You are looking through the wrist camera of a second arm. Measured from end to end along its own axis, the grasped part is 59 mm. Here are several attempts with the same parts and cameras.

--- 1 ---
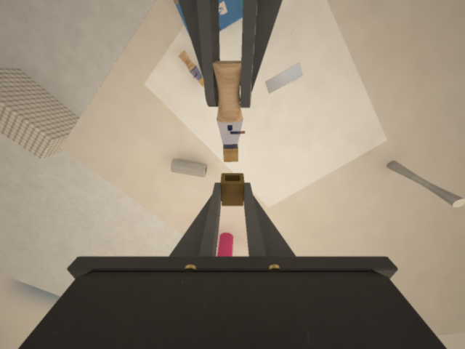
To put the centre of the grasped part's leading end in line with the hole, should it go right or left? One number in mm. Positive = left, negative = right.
-1.2

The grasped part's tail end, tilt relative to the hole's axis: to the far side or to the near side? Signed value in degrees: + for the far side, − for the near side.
-7

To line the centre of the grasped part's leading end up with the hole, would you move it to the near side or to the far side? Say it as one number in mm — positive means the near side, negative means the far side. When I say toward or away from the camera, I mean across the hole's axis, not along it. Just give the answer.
+1.1

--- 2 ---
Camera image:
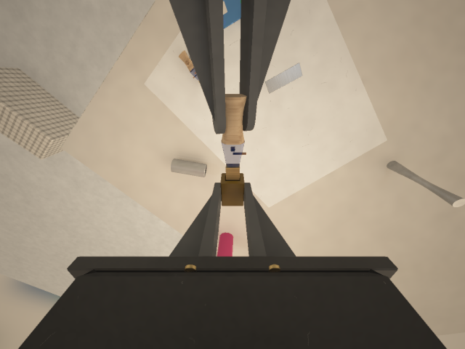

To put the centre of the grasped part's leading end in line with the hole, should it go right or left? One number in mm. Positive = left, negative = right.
+0.2

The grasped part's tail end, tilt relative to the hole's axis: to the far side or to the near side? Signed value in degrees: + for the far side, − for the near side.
0

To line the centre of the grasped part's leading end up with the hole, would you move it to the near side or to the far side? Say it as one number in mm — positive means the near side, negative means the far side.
+0.5
